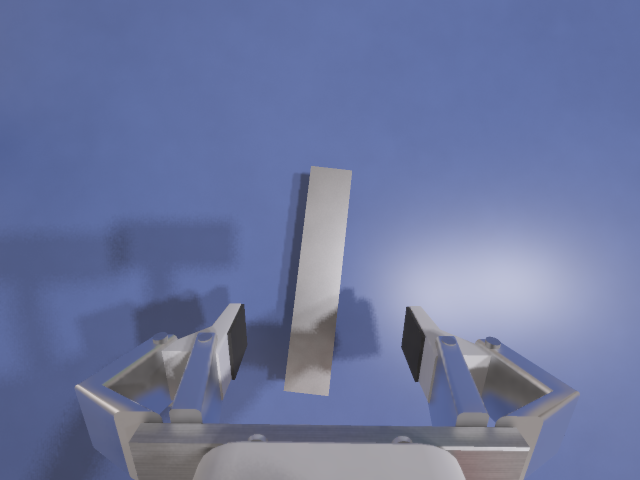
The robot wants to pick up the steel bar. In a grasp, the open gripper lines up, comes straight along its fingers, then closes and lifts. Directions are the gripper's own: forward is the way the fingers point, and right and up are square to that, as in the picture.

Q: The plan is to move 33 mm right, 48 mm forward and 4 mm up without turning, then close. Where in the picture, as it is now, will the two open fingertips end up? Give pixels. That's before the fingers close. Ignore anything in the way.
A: (321, 271) and (438, 273)

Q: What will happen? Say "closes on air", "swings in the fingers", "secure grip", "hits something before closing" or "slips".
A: hits something before closing

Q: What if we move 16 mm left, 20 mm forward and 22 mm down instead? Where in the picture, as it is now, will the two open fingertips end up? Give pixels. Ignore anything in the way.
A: (227, 336) and (358, 338)

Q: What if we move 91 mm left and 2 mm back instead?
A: (31, 324) and (192, 327)

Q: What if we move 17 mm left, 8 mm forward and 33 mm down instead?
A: (220, 371) and (358, 373)

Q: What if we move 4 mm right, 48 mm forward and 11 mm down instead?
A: (272, 293) and (385, 295)

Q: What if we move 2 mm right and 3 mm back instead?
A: (248, 329) and (410, 331)

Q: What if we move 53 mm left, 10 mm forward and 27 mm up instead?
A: (127, 258) and (285, 260)

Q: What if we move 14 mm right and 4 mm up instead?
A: (278, 316) and (437, 318)
